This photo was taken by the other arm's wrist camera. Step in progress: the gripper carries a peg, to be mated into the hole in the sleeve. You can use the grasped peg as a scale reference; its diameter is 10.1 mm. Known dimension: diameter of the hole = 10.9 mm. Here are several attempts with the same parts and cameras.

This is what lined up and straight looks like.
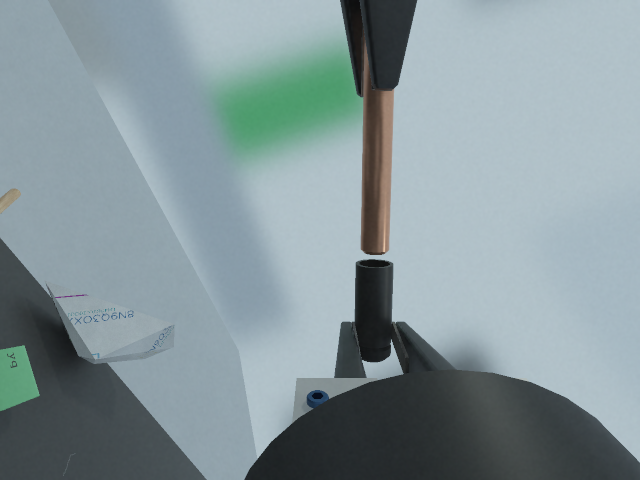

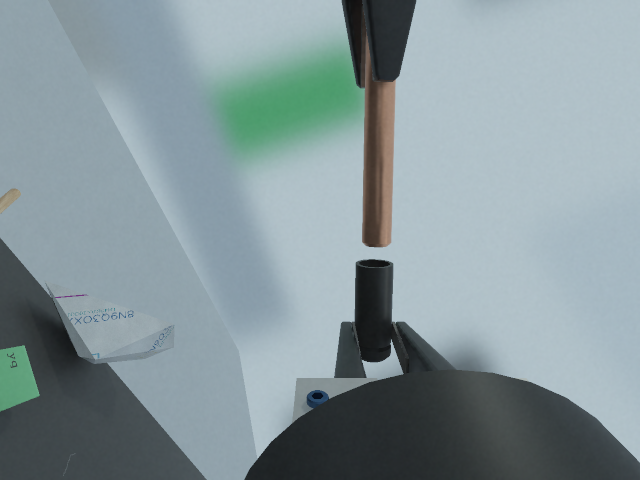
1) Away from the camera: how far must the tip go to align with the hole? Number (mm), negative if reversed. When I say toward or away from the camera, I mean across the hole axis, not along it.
3
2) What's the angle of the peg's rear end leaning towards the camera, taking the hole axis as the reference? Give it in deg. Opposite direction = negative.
-4
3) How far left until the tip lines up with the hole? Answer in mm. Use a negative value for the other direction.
1
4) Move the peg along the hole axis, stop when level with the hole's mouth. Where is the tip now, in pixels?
x=375, y=265
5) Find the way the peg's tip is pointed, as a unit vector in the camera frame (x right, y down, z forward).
[-0.01, 0.99, 0.12]

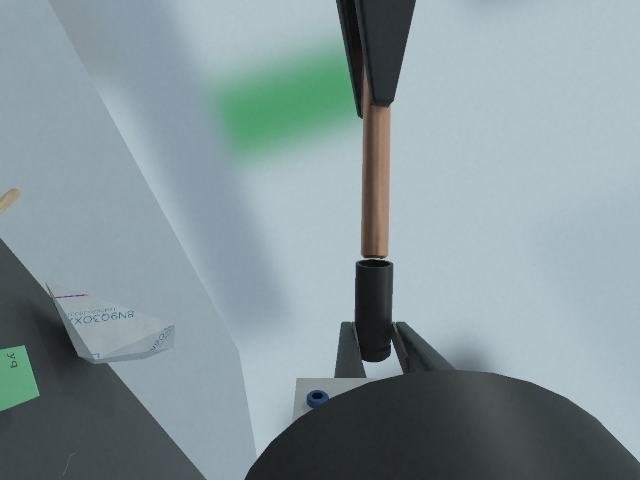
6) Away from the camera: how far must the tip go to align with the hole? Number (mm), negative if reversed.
-4
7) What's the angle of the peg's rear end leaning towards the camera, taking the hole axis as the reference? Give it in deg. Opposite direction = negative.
-12
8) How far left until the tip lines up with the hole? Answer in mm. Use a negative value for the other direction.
0
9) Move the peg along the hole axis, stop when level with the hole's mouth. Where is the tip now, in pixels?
x=374, y=260
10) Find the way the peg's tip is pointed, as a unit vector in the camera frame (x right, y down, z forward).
[-0.02, 1.00, -0.02]

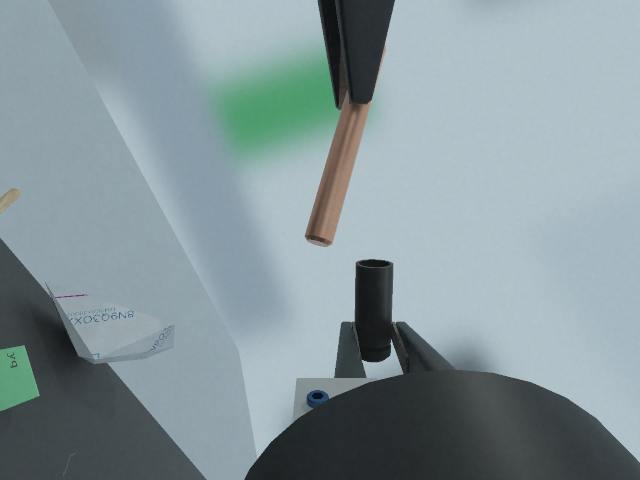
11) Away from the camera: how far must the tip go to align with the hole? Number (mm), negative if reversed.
5
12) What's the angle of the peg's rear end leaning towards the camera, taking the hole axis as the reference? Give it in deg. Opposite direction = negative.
-24
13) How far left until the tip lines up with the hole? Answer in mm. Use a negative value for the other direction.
-20
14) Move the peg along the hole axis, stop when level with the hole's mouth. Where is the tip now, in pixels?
x=317, y=265
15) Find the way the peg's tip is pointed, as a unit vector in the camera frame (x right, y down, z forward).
[-0.27, 0.94, -0.21]

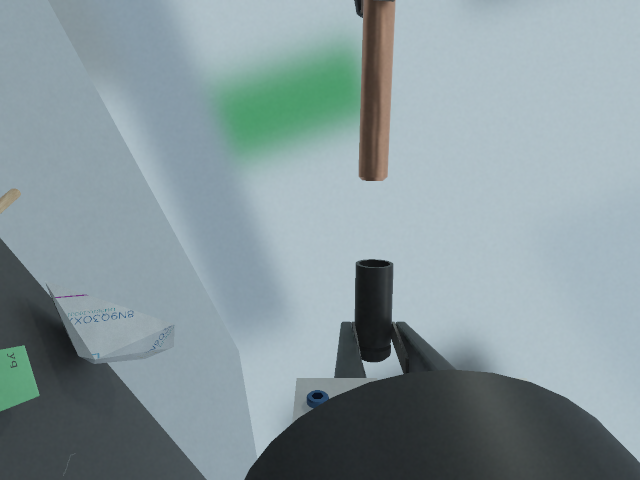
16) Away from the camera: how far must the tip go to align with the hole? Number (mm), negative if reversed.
-1
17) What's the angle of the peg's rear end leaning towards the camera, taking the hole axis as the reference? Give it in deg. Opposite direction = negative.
3
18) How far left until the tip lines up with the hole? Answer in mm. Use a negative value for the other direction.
-1
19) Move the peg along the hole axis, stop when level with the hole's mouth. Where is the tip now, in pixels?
x=370, y=262
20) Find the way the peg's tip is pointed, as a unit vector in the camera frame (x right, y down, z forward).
[-0.01, 0.97, 0.23]

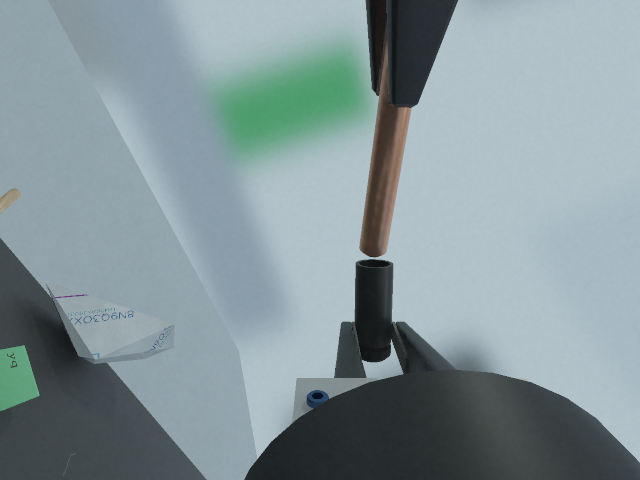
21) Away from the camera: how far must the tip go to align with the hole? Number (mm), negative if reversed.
-5
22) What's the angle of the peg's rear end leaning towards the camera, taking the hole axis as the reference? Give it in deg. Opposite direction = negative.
20
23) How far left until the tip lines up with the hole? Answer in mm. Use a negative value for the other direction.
-1
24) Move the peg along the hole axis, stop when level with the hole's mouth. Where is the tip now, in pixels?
x=372, y=260
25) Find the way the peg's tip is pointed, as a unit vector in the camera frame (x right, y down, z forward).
[-0.06, 0.85, 0.52]

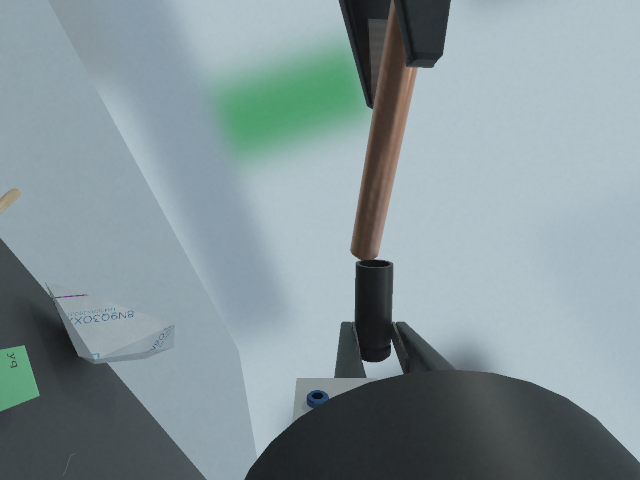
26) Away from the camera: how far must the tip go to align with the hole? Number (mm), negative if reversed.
1
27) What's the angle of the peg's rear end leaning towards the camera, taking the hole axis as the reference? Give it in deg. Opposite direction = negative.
22
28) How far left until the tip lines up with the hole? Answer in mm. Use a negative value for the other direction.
-4
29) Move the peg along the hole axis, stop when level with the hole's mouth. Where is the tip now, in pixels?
x=363, y=263
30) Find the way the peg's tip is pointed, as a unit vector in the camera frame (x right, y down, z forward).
[-0.09, 0.83, 0.54]
